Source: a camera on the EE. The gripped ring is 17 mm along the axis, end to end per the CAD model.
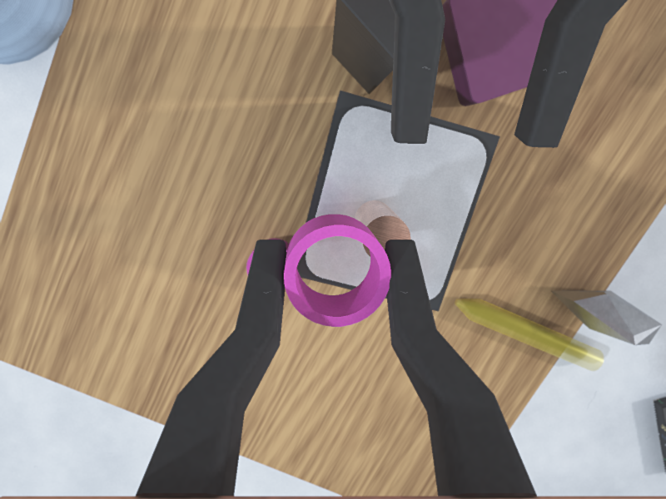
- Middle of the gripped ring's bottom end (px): [333, 260]
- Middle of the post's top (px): [386, 239]
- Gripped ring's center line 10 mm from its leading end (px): [336, 269]
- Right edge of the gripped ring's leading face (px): [380, 259]
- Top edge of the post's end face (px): [387, 215]
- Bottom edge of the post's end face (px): [385, 262]
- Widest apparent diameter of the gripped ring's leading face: 94 px
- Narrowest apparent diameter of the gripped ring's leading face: 89 px
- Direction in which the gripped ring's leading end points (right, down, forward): [-0.07, -0.26, 0.96]
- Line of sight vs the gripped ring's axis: 17°
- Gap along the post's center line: 25 mm
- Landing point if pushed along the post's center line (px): [332, 241]

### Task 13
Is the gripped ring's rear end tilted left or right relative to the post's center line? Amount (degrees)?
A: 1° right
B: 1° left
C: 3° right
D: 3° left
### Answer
C

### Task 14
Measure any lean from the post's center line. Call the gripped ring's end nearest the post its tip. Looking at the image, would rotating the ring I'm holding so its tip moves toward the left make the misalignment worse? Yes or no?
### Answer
Yes

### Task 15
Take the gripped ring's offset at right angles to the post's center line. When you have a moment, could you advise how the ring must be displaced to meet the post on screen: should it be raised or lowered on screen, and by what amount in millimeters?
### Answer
Raised, 1 mm

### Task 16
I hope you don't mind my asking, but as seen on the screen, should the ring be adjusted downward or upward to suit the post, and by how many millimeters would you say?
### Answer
Upward, 1 mm
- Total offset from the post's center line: 20 mm
